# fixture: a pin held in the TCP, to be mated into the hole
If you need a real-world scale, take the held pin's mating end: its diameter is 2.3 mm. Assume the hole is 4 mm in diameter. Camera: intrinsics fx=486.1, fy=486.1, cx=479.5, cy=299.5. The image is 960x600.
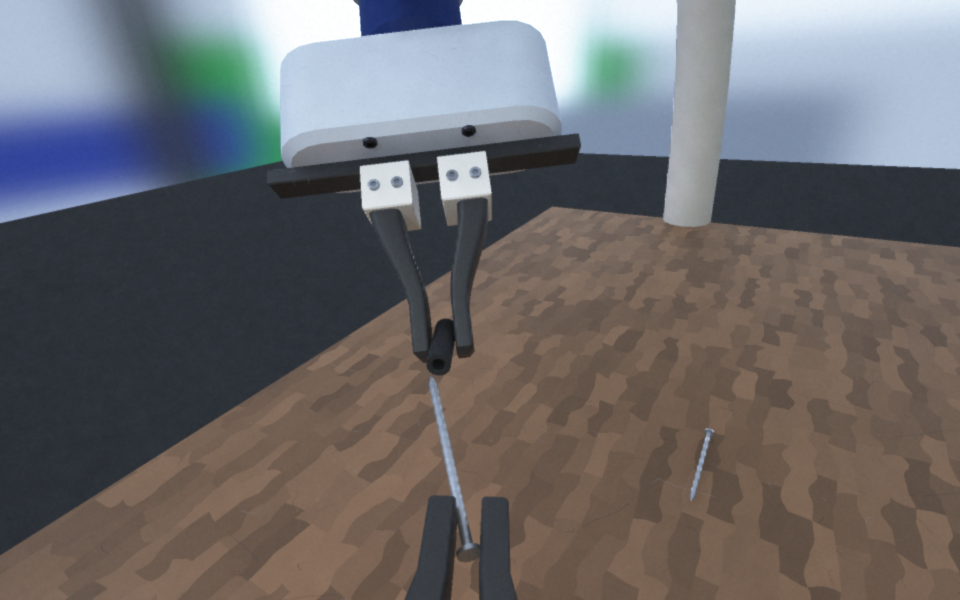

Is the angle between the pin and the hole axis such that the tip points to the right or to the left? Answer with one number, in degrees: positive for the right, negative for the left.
-17

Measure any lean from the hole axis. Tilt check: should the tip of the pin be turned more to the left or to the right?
right

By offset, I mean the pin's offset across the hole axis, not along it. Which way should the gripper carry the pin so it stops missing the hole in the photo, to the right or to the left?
It should carry it to the right.

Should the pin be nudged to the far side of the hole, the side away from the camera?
Yes

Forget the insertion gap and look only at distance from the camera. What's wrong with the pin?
Too close to the camera.

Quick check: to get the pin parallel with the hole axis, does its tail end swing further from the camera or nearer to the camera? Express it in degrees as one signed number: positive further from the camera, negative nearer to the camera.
-7

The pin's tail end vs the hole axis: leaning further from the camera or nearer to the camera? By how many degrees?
7° further

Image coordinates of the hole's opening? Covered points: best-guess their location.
[438, 365]

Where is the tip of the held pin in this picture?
[431, 376]

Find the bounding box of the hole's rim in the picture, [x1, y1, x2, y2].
[432, 359, 445, 370]

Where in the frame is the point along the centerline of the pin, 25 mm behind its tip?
[446, 446]

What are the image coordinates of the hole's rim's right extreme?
[445, 366]

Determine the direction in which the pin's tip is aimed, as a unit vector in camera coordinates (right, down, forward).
[-0.23, -0.56, 0.80]

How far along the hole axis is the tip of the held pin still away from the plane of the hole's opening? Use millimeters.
10 mm

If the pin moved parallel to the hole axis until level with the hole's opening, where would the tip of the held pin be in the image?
[435, 358]

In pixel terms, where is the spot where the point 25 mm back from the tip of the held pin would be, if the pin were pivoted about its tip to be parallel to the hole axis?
[418, 435]

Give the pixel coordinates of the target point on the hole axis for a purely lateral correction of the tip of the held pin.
[434, 383]

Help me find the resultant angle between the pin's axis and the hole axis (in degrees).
18
